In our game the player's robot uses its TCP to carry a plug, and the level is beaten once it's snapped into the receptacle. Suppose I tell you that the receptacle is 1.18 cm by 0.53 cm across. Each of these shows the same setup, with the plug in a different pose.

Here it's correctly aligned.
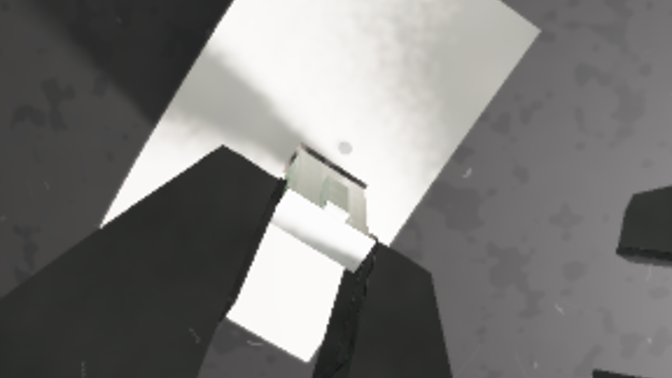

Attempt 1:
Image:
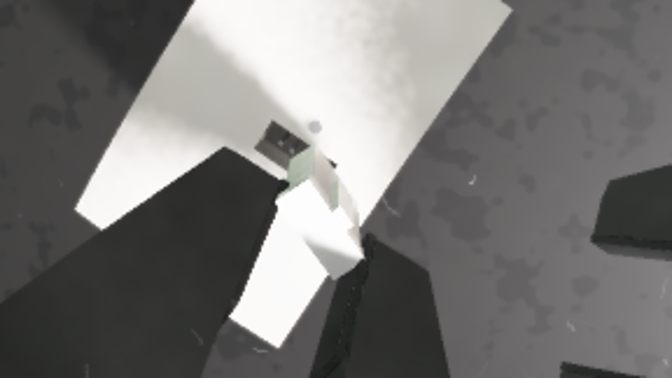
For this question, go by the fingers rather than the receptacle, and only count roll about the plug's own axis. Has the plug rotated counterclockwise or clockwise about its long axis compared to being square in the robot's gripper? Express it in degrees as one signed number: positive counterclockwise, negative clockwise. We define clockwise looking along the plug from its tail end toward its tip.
-23

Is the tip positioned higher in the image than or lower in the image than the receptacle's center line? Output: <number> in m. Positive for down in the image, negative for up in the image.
0.003

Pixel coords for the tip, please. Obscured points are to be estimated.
[324, 181]

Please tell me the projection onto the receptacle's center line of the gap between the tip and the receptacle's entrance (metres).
0.002

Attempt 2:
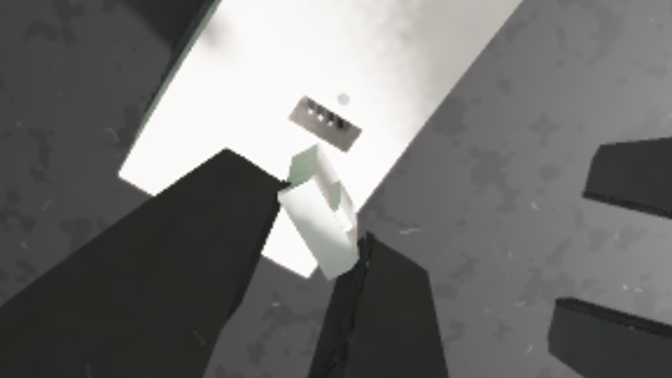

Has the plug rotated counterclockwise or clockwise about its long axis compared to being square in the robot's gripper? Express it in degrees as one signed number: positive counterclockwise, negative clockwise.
-28

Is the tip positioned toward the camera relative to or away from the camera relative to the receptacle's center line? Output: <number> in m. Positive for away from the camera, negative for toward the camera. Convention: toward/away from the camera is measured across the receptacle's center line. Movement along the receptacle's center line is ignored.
0.000

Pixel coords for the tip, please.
[324, 181]

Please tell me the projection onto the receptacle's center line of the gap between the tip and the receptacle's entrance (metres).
0.018

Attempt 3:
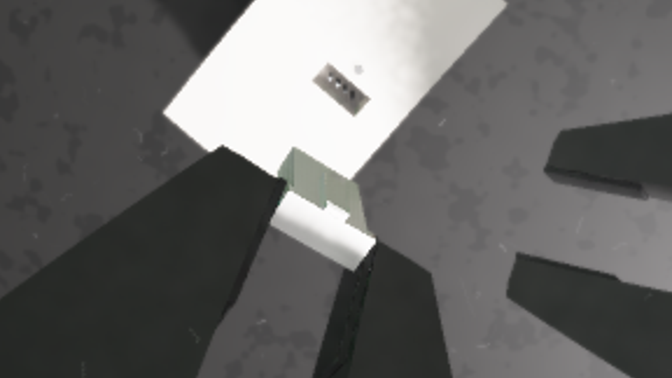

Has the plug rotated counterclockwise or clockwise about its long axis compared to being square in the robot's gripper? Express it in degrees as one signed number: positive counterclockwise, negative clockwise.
0

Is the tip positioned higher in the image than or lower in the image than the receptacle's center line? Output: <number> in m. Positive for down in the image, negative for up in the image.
0.002

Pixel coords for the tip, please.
[317, 176]

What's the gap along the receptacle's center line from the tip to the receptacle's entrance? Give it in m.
Hard to tell from nearly end-on: probably 0.043 to 0.061 m. A look from the side would settle it.

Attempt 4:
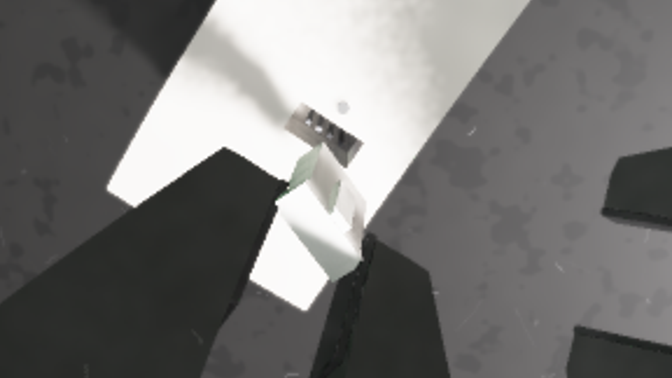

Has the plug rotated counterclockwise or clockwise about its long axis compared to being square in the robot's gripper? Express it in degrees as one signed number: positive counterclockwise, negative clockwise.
-22

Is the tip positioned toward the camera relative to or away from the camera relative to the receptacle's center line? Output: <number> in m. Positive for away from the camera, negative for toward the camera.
0.003

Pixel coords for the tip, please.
[333, 179]

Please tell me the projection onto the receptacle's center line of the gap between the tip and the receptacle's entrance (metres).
0.010

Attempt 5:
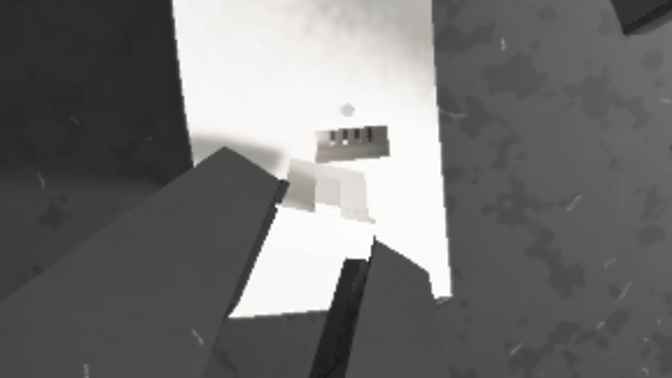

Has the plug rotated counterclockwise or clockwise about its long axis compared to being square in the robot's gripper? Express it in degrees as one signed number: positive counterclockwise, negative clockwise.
22

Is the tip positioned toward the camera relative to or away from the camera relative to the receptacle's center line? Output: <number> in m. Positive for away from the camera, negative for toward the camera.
0.003

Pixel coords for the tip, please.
[324, 178]

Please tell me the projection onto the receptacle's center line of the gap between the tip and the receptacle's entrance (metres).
0.009

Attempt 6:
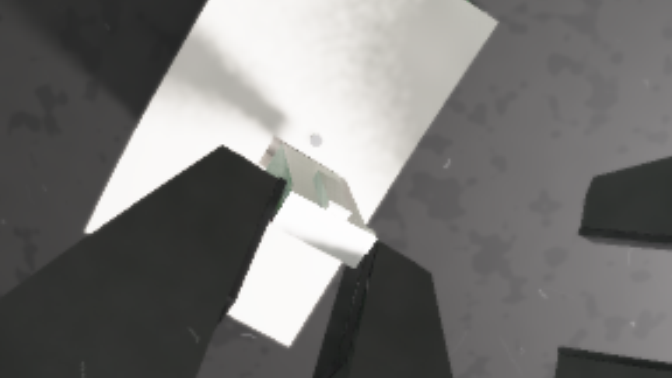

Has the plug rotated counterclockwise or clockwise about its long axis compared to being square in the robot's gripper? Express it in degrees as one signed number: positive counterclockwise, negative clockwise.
0

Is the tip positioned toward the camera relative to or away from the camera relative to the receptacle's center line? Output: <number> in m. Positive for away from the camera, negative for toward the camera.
-0.002

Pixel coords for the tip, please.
[306, 172]

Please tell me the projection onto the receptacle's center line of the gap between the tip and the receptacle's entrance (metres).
0.008

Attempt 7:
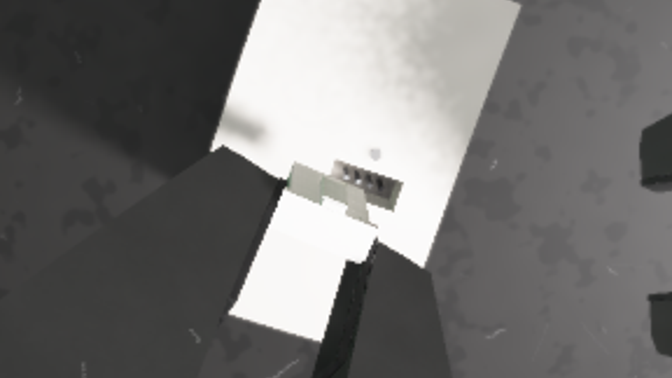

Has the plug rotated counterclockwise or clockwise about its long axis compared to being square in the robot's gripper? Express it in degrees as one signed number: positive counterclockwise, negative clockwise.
10

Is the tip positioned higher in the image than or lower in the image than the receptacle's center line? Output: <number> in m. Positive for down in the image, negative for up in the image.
-0.003

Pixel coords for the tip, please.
[323, 188]

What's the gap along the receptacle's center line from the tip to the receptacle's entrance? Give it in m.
Hard to tell from nearly end-on: probably 0.006 to 0.020 m. A look from the side would settle it.
